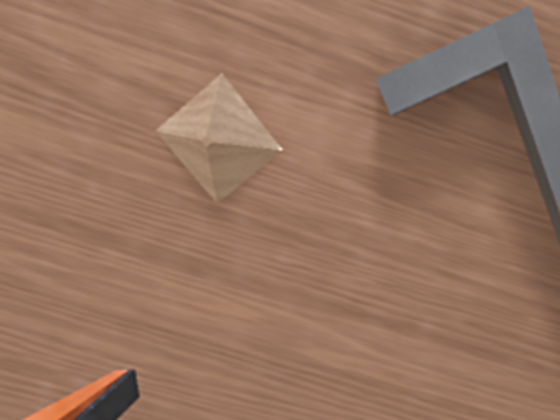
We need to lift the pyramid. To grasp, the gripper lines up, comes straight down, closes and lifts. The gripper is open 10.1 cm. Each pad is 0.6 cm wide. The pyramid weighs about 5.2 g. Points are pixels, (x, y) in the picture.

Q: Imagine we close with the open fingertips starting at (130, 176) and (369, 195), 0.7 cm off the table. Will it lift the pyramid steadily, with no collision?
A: No.
